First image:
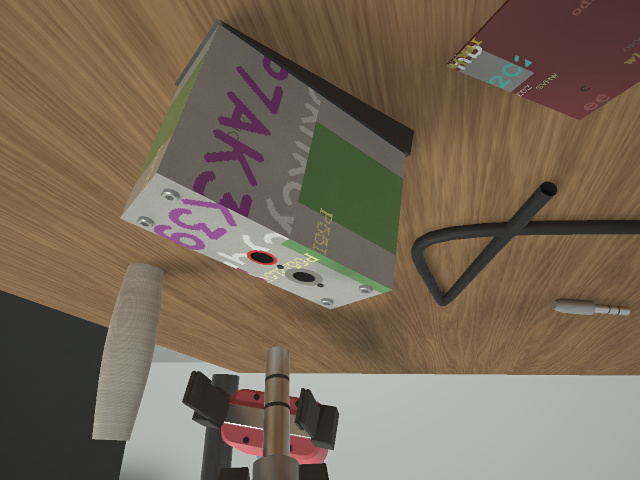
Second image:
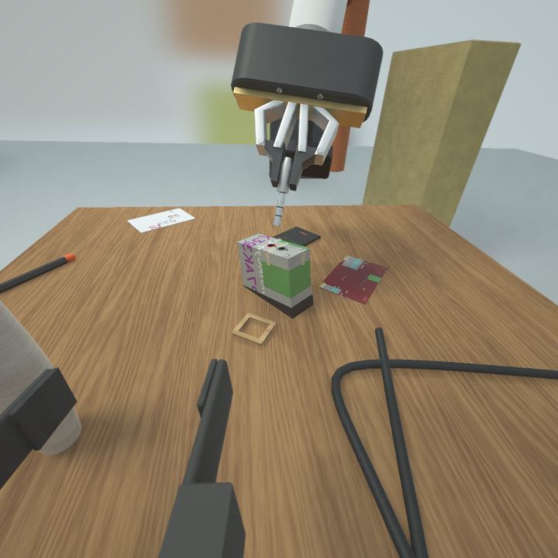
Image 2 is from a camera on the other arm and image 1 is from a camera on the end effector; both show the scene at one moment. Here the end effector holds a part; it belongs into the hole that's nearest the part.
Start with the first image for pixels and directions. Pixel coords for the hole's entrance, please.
[303, 277]

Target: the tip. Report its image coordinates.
[277, 350]

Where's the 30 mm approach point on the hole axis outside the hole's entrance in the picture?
[283, 379]

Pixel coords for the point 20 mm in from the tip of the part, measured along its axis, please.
[276, 421]

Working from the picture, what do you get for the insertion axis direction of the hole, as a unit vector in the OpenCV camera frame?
[0.16, -0.86, 0.48]

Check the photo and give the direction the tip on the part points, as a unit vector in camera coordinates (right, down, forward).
[-0.05, -0.69, 0.72]

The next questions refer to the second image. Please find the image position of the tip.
[276, 226]

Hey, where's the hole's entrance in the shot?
[281, 248]

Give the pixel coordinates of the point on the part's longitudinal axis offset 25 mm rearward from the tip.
[281, 198]

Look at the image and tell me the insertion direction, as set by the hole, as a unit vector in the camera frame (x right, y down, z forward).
[0.07, 0.88, 0.47]

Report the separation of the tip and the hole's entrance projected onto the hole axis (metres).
0.0222

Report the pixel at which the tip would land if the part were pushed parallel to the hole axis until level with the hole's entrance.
[278, 249]

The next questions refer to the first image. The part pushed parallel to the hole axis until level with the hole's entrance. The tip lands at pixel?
[293, 276]

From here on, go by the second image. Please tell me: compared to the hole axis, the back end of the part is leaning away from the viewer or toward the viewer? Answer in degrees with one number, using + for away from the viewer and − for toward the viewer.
+16

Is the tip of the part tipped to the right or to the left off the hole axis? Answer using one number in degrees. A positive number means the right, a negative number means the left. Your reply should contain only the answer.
-15

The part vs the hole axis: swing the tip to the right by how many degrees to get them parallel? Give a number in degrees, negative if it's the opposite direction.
+15

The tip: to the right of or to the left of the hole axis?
Left

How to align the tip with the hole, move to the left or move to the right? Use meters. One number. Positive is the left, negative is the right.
-0.0034

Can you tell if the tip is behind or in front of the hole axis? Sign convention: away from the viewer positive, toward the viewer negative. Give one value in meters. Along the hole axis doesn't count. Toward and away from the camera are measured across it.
-0.0005

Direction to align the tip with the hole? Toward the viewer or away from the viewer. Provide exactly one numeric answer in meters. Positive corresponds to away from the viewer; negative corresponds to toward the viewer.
+0.0005

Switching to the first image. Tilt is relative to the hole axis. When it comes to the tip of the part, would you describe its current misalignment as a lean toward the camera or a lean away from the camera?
Away

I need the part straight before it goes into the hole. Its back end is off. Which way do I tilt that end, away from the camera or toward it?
Away from the camera.
